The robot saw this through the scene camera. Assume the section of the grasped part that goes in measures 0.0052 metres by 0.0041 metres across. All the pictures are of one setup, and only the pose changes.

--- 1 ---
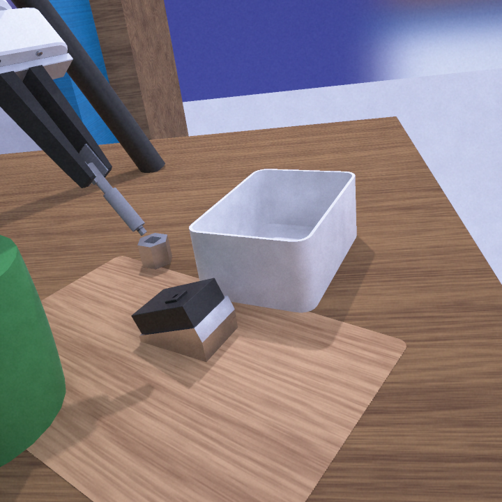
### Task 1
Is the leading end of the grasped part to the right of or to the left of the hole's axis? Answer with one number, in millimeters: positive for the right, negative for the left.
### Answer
2.0

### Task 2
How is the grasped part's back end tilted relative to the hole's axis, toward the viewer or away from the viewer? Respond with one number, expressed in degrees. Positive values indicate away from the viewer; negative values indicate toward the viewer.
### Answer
13

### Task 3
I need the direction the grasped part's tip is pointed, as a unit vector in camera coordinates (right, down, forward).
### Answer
[0.63, 0.77, 0.07]

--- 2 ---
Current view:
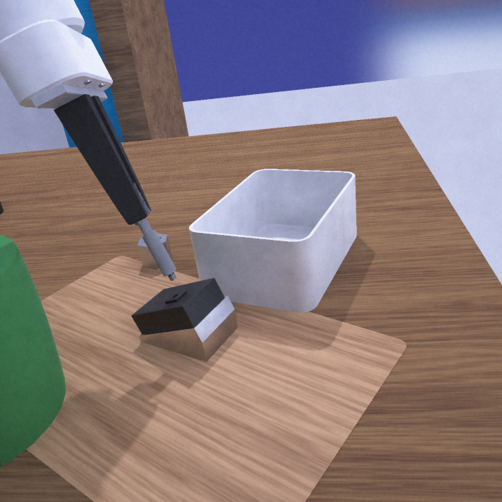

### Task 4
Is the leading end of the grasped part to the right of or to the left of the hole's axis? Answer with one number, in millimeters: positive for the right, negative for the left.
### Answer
4.8

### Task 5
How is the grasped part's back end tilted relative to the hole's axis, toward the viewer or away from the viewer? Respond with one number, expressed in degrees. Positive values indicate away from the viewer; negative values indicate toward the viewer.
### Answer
0

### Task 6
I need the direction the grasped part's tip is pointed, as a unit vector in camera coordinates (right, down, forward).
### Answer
[0.43, 0.87, 0.25]

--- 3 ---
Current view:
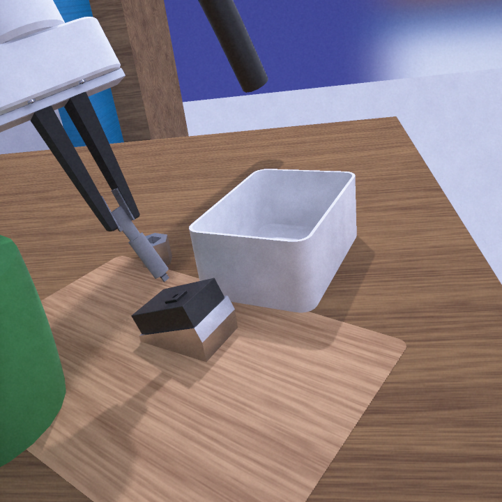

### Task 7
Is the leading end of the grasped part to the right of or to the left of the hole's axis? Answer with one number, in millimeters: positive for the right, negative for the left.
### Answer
0.0

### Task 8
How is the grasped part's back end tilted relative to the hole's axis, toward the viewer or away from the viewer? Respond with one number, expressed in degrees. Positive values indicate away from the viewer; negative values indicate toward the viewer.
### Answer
-2

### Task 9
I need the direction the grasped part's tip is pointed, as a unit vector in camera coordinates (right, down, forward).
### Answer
[0.52, 0.80, 0.31]

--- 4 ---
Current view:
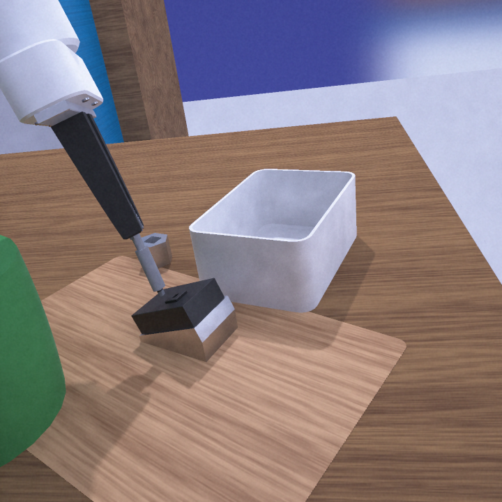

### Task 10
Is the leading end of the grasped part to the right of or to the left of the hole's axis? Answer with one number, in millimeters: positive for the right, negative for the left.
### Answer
-7.9

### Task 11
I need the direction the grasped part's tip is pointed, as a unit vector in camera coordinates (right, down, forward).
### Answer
[0.36, 0.90, 0.24]

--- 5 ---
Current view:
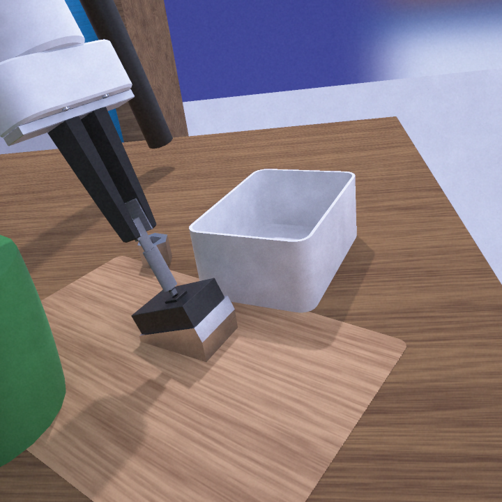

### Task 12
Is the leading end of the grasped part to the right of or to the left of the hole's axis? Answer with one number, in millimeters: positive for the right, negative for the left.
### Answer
0.0

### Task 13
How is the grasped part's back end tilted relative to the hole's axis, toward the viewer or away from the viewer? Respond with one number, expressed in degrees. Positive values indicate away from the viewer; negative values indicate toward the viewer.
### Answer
0

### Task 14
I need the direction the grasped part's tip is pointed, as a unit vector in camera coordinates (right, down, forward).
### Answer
[0.43, 0.87, 0.25]

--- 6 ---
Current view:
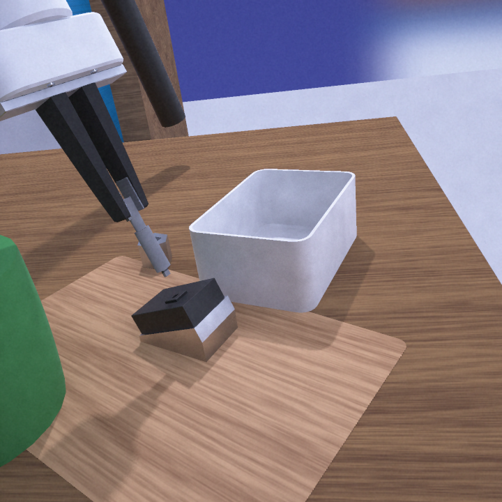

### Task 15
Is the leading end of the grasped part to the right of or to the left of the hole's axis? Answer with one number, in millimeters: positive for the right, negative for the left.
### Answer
2.2

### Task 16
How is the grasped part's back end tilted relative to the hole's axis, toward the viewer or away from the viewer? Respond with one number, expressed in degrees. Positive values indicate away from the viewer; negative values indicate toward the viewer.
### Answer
0

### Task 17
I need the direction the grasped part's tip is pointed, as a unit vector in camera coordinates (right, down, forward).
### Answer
[0.44, 0.86, 0.26]

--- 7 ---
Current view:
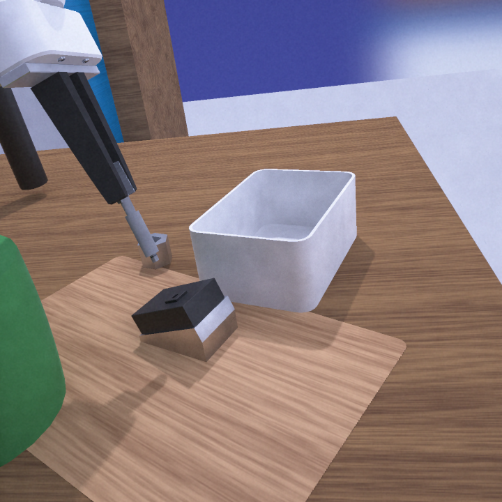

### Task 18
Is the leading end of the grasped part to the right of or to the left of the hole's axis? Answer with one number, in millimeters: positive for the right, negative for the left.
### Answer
0.1

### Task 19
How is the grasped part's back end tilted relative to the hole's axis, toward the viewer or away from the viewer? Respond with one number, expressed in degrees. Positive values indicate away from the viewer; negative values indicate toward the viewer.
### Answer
5

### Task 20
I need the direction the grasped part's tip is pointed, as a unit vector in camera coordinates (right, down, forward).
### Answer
[0.43, 0.89, 0.17]

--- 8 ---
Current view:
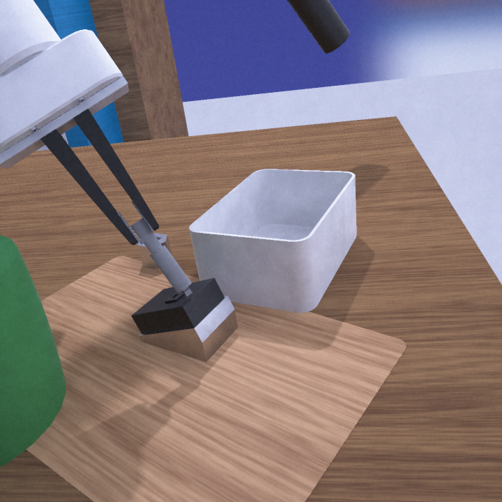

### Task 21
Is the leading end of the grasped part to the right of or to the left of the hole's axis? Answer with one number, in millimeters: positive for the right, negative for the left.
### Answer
9.1

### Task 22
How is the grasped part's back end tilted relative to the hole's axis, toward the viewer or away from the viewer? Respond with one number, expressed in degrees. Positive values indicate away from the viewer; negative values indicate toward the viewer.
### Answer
6

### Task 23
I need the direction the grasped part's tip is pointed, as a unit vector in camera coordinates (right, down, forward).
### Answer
[0.56, 0.81, 0.17]
